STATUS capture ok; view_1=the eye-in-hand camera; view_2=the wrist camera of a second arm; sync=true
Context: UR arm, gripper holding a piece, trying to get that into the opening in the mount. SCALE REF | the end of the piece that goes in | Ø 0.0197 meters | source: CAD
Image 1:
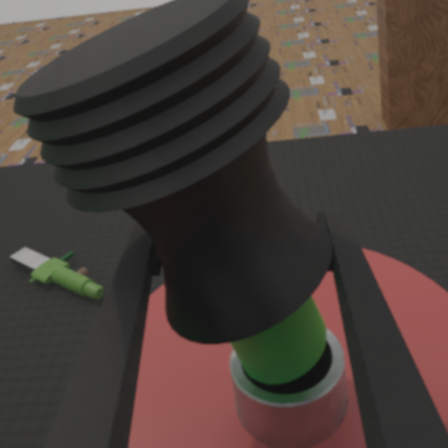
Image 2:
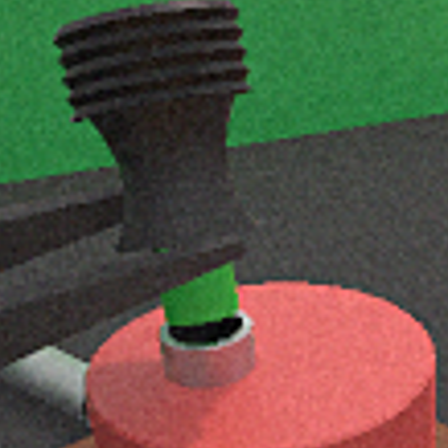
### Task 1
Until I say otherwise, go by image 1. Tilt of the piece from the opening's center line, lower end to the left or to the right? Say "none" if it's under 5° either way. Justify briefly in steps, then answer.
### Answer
Lower end at (285, 346)
50 mm back along its center line: (186, 152)
If it were straight, that would be at (260, 133)
The difference has a component of 75.7 px to the left
At about 5.27 px/mm, that's 75.7 / 5.27 = 14.4 mm
Its back end leans asin(14.4 / 50) = 17° that way, so its lower end points to the right
Final answer: right
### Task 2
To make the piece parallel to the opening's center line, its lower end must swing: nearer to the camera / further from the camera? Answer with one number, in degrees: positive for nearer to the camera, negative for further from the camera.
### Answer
0
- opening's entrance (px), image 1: (286, 356)
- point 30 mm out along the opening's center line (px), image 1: (272, 237)
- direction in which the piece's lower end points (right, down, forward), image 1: [0.40, 0.87, 0.29]
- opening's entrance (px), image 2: (204, 326)
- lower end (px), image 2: (203, 316)
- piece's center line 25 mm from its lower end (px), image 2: (184, 221)
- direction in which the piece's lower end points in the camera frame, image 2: [0.17, 0.95, 0.25]
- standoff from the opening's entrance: 2.8 mm
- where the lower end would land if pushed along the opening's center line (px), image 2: (204, 326)
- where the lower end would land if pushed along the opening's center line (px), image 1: (286, 356)
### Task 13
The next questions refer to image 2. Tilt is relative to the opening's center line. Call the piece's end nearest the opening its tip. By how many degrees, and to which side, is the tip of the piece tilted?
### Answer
3° to the right
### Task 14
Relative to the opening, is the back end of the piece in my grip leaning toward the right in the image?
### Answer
No
